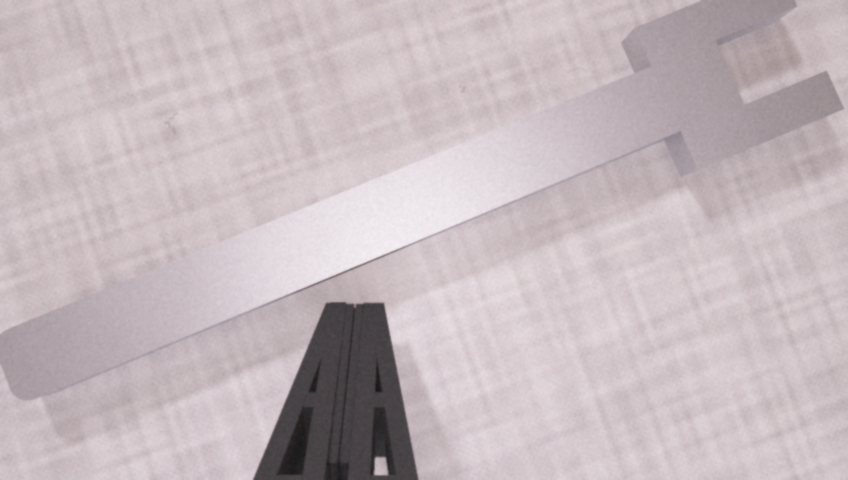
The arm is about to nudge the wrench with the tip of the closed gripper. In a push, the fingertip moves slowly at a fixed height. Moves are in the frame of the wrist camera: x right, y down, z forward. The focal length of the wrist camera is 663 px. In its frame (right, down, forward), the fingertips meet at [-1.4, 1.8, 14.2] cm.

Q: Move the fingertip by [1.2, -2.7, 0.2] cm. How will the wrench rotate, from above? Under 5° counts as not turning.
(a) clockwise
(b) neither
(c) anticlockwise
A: a

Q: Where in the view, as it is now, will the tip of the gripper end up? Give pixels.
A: [413, 197]
